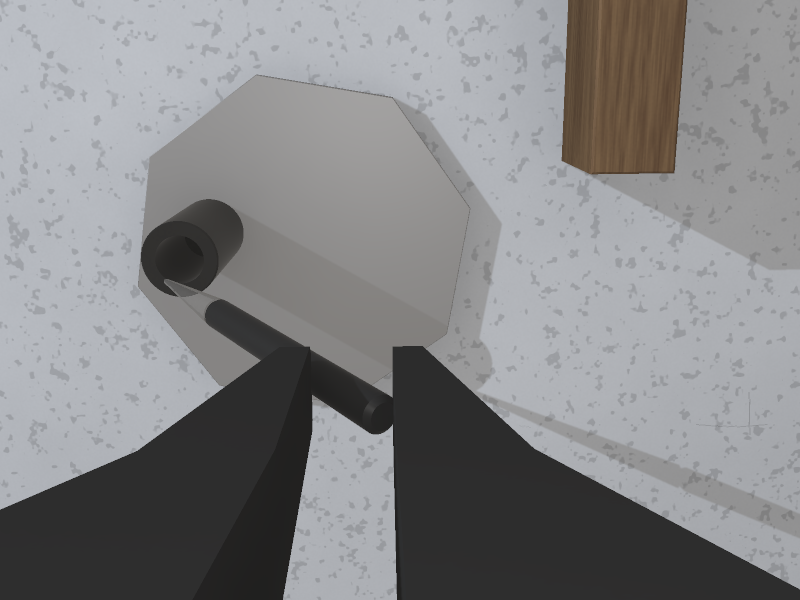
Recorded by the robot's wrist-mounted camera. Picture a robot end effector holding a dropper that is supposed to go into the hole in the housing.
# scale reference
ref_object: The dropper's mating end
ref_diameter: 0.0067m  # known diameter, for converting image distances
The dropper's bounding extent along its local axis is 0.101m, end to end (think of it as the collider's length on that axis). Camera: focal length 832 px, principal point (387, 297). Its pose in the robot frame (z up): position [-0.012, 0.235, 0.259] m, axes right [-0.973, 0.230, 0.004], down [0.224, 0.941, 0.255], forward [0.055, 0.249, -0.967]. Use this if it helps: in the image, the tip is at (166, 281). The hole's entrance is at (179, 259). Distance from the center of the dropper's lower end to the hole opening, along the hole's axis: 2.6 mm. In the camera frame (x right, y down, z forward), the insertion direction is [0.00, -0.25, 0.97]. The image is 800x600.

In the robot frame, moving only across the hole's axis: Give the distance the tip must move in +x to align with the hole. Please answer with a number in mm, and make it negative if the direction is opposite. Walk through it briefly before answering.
Move right ≈ 3.1 mm, along [-0.97, 0.23, 0.00]
Move down in the image ≈ -5.1 mm, along [0.23, 0.97, 0.00]
x: 3.1 × -0.97 + -5.1 × 0.23 = -4.2 mm
Final answer: -4.2
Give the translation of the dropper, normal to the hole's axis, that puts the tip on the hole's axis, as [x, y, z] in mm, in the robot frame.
[-4.2, -4.3, 0.0]
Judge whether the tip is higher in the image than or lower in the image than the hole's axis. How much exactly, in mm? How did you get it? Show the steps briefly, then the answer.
Tip at (166, 281), hole at (179, 259)
Gap along the axis ≈ 2.6 mm
Pushed straight in, it lands at (168, 278)
Its miss has a component of 19.2 px down in the image
Scale that way ≈ 3.75 px/mm
Offset = 19.2 / 3.75 = 5.1 mm
Final answer: 5.1 mm lower
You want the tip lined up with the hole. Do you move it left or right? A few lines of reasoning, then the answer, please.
Tip at (166, 281), hole at (179, 259)
Gap along the axis ≈ 2.6 mm
Pushed straight in, it lands at (168, 278)
Its miss has a component of 11.8 px left
Scale that way ≈ 3.84 px/mm
Offset = 11.8 / 3.84 = 3.1 mm
Final answer: Right
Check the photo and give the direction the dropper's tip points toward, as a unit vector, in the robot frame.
[0.53, -0.15, -0.83]
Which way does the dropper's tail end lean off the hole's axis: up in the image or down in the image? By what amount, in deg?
1° down
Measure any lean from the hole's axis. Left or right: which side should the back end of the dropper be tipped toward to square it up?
Left
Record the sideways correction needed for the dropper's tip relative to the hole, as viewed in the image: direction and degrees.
Right, 34°
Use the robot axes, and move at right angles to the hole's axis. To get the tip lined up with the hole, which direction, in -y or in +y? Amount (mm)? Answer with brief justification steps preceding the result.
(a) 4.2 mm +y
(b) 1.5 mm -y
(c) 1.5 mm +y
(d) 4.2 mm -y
Move right ≈ 3.1 mm, along [-0.97, 0.23, 0.00]
Move down in the image ≈ -5.1 mm, along [0.23, 0.97, 0.00]
y: 3.1 × 0.23 + -5.1 × 0.97 = -4.2 mm
Final answer: d
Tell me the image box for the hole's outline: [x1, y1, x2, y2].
[155, 235, 203, 283]
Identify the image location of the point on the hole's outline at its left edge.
(155, 259)
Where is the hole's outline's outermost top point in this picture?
(177, 235)
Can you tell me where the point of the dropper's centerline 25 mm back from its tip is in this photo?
(203, 304)
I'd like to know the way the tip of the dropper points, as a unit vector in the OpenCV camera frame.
[-0.56, -0.23, 0.80]
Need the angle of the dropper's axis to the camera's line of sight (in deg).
23
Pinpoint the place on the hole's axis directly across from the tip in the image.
(177, 261)
